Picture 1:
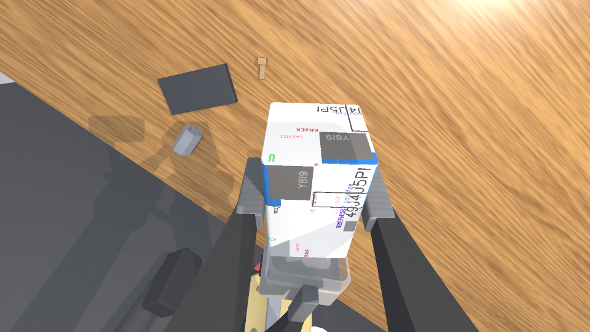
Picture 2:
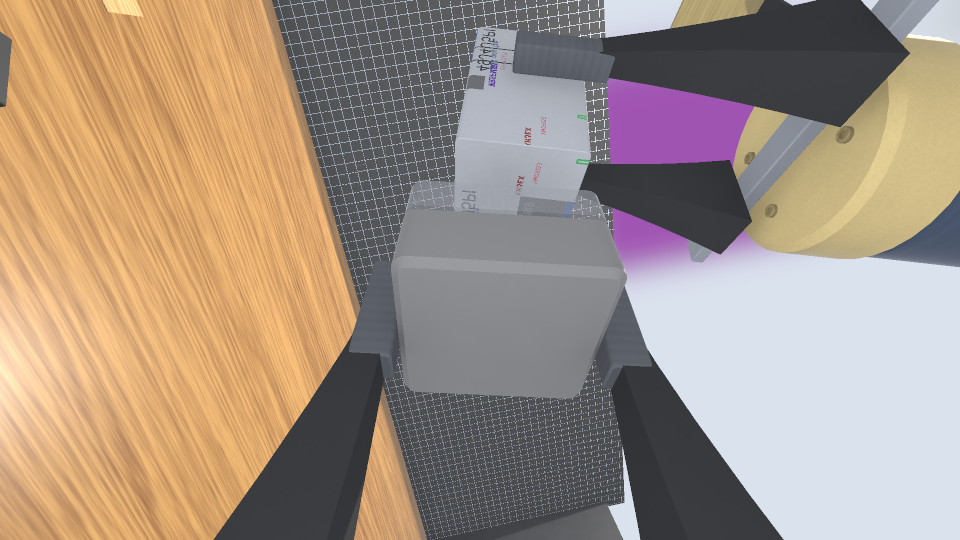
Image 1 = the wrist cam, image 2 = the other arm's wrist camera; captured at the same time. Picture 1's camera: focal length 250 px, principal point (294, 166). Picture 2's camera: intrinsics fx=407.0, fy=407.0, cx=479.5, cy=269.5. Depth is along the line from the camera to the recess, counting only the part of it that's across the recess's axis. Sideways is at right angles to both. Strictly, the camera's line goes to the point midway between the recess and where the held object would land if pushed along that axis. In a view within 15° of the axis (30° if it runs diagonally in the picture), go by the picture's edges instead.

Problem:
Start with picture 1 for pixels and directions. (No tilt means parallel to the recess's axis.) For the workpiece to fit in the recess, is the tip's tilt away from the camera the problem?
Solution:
Yes
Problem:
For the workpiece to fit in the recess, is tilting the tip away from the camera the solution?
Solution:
No
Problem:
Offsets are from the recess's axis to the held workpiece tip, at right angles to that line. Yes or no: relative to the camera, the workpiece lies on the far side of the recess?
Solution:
No
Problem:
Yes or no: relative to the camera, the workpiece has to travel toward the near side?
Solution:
No
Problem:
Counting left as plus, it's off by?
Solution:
5.8 mm
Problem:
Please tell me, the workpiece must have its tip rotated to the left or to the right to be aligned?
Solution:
To the left.
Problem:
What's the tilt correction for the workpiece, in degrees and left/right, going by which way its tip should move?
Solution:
11° left
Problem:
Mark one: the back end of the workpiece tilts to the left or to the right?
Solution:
left
